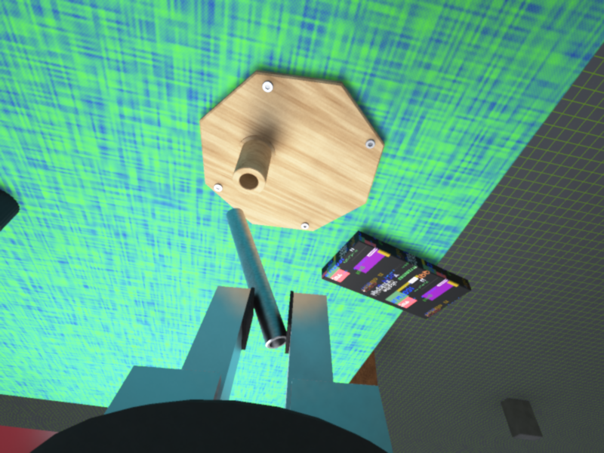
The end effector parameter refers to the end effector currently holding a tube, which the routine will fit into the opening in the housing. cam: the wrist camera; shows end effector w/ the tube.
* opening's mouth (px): (248, 181)
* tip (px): (234, 214)
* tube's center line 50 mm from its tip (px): (263, 300)
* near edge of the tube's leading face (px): (236, 207)
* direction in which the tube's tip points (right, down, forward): [-0.34, -0.69, 0.64]
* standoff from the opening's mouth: 26.6 mm
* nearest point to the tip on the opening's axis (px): (240, 215)
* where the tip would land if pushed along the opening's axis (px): (244, 181)
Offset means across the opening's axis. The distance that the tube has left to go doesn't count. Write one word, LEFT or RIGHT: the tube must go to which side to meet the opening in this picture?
RIGHT
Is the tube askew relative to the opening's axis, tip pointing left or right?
left
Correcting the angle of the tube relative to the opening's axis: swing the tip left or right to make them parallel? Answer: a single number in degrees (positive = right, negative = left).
23
